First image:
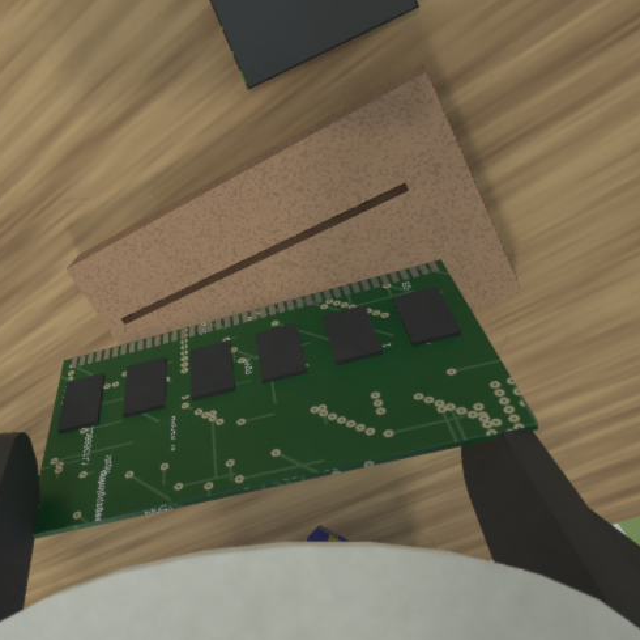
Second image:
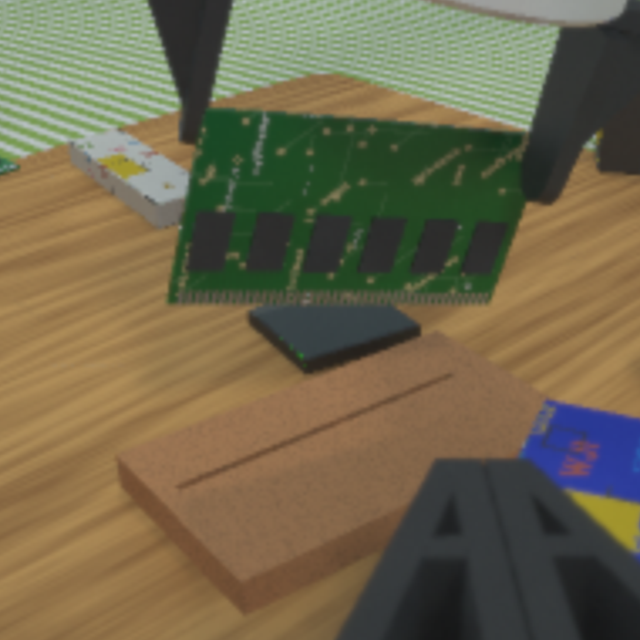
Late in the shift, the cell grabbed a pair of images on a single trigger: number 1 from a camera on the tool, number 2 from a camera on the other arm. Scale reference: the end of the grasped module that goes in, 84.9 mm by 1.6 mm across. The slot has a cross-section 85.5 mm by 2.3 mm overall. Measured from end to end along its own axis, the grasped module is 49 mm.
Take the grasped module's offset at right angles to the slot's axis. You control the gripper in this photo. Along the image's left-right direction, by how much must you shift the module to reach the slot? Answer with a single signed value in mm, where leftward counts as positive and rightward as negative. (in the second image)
+4 mm

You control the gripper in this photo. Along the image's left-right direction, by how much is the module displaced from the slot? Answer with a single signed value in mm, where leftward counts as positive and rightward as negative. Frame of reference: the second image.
-4 mm

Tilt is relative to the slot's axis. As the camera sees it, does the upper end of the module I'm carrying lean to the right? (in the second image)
Yes

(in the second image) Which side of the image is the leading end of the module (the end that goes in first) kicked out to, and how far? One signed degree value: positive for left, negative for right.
14°

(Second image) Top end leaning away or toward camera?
toward

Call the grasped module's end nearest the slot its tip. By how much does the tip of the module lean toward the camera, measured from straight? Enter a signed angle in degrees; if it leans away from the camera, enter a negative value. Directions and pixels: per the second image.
-5°

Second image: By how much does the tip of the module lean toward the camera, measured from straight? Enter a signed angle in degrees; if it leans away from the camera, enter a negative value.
-5°

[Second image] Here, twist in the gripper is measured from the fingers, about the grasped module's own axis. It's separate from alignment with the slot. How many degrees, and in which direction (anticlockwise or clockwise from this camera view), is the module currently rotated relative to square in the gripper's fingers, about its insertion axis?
14°, anticlockwise

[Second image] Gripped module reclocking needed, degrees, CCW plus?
-14°

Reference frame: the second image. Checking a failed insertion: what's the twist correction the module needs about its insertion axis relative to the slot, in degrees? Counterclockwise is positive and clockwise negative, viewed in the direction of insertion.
15°

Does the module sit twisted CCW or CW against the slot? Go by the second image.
It sits twisted 15° CW.

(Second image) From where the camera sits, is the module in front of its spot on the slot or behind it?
behind
